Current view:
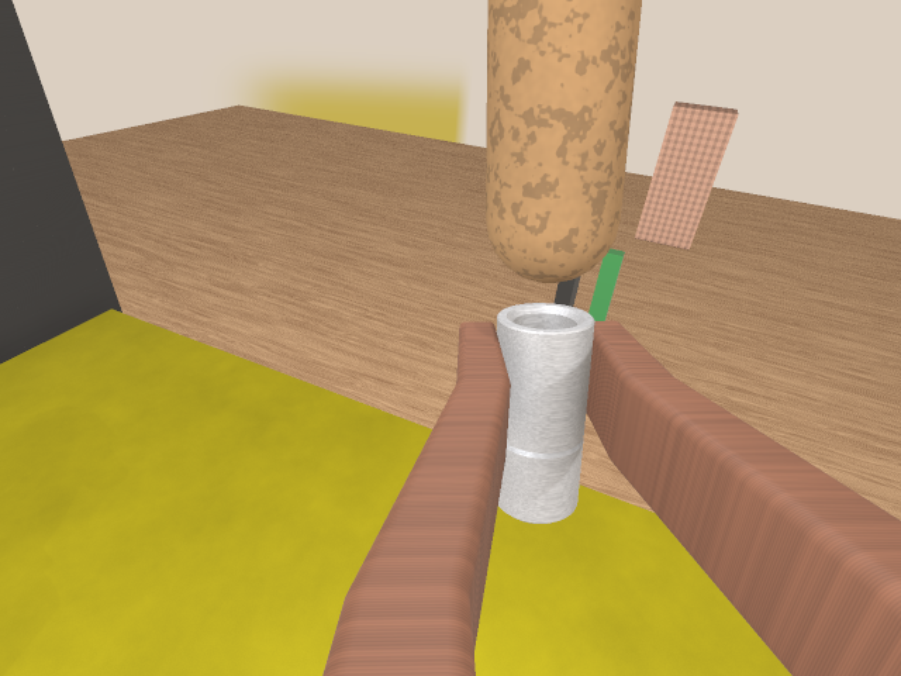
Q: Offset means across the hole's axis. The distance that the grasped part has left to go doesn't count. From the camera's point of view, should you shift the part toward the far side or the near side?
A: The far side
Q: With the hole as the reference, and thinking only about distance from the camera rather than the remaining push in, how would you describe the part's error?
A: Closer to the camera than the target
